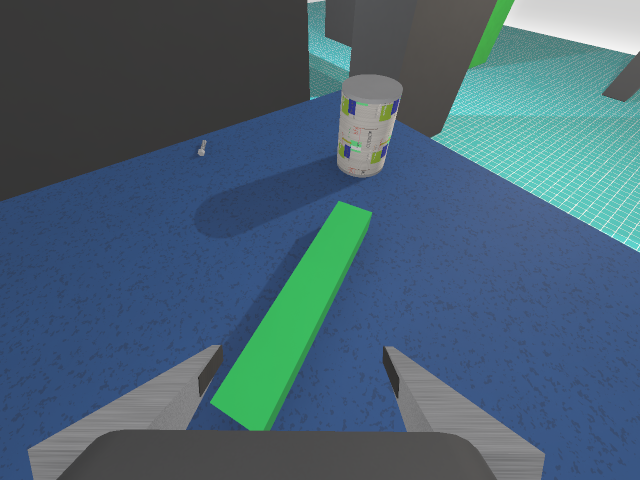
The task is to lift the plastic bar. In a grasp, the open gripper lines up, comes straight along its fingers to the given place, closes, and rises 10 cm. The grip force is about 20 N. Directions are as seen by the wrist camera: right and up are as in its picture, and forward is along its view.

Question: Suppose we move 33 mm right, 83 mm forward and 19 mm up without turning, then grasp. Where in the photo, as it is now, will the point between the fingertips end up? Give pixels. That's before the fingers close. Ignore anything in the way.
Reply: (342, 293)

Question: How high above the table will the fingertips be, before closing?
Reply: 18 mm

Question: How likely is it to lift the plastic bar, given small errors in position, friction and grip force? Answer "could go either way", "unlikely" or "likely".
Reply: unlikely
